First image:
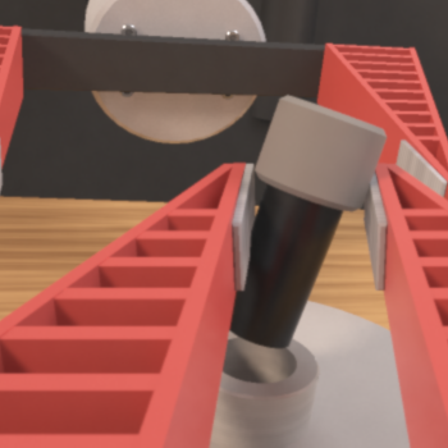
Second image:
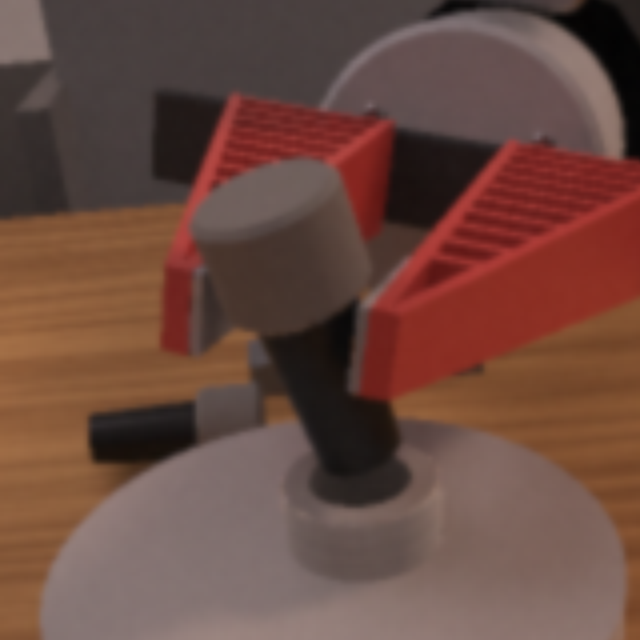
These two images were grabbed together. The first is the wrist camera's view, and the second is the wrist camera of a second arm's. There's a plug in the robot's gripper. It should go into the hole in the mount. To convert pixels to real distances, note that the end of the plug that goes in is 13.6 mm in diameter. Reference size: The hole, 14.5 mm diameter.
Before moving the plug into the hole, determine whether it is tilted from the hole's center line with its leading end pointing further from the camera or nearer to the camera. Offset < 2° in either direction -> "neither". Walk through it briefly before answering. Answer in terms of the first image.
If it were straight, the plug would be seen about 62° from end-on
It's seen about 72° from end-on
Its rear end leans 72 - 62 = 10° further from the camera, so its leading end points nearer to the camera
So: Nearer

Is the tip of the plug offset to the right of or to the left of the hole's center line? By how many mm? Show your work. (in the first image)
Leading end at (256, 331), hole at (254, 358)
Gap along the axis ≈ 4.9 mm
Pushed straight in, it lands at (252, 358)
Its miss has a component of 2.2 px to the left
Scale that way ≈ 5.88 px/mm
Offset = 2.2 / 5.88 = 0.4 mm
So: Left, 0.4 mm
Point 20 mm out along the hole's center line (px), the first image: (271, 248)
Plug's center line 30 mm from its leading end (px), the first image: (316, 164)
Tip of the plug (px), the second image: (359, 448)
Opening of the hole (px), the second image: (359, 478)
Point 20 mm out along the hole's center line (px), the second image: (348, 349)
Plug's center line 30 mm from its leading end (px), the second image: (287, 260)
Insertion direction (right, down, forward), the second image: [0.08, 0.87, 0.49]
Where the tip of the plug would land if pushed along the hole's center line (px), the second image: (362, 478)
